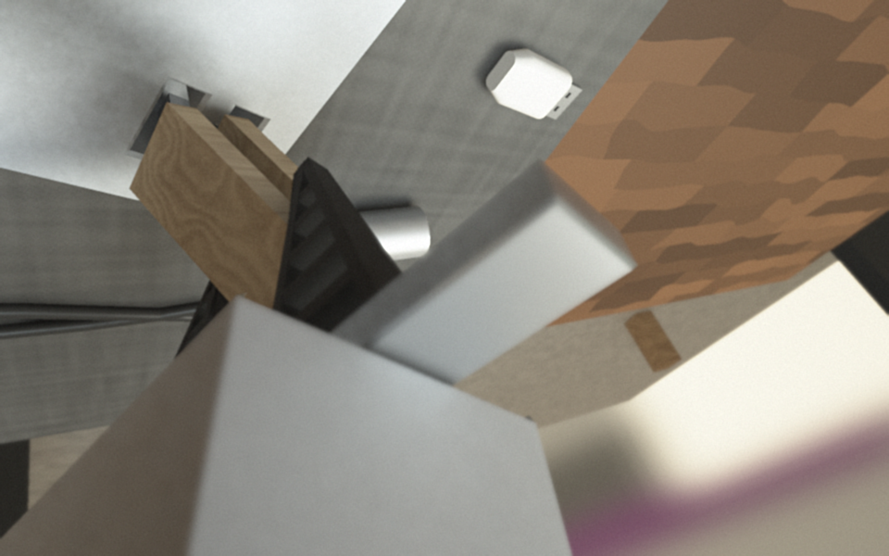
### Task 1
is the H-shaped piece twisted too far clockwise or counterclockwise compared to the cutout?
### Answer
clockwise

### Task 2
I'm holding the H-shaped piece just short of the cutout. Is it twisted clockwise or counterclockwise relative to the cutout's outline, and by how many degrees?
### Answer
Clockwise, 2 degrees.

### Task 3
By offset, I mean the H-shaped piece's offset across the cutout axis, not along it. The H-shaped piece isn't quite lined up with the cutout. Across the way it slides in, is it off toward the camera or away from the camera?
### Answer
toward

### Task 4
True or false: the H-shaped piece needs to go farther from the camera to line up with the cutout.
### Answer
True

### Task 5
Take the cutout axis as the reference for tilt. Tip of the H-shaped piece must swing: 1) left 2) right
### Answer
2

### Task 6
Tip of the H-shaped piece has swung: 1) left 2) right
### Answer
1

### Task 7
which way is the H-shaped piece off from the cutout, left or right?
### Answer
left

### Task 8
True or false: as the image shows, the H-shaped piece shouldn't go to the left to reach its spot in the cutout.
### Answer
True
